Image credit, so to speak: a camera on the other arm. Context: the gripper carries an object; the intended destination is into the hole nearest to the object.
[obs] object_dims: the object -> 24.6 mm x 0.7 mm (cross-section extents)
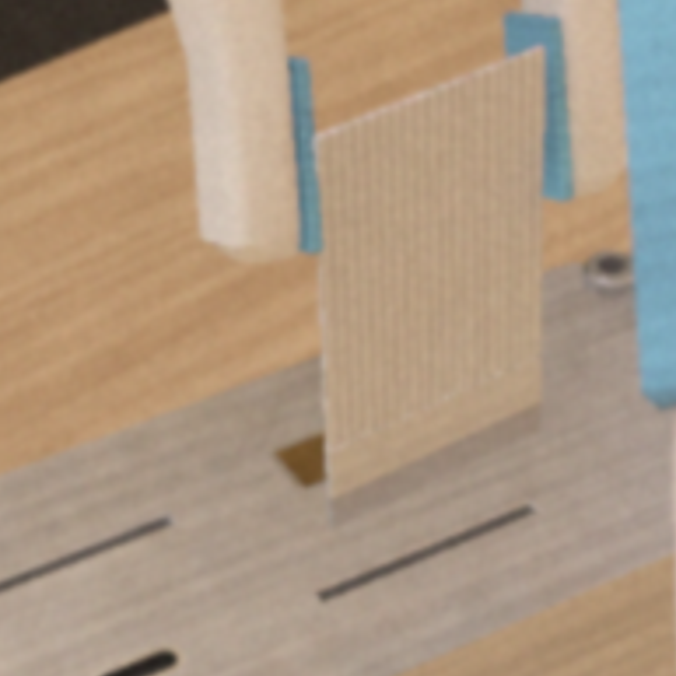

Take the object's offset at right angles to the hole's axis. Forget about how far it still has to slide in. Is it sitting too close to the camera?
Yes
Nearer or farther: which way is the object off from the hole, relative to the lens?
Nearer
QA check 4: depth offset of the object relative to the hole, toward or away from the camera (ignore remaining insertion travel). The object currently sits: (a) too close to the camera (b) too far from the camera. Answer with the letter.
a
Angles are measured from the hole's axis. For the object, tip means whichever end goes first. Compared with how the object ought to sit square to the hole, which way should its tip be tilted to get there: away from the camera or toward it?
Toward it
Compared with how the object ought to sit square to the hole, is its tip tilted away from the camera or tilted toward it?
Away from the camera
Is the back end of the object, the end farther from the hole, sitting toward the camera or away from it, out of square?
Toward the camera
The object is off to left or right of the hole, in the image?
Right
